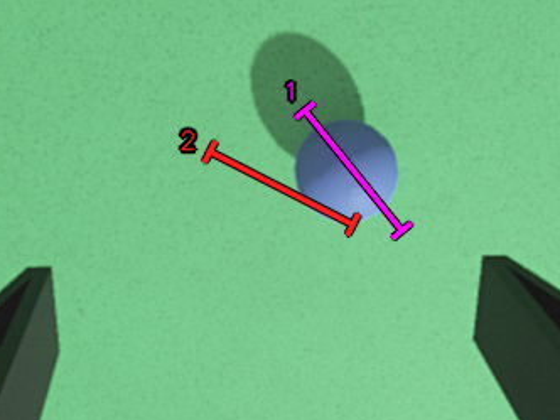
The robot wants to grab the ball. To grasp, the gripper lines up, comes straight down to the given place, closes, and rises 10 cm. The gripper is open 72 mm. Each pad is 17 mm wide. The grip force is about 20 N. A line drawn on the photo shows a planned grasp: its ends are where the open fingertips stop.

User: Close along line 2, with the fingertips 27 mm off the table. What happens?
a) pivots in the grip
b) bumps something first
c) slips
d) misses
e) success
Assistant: b
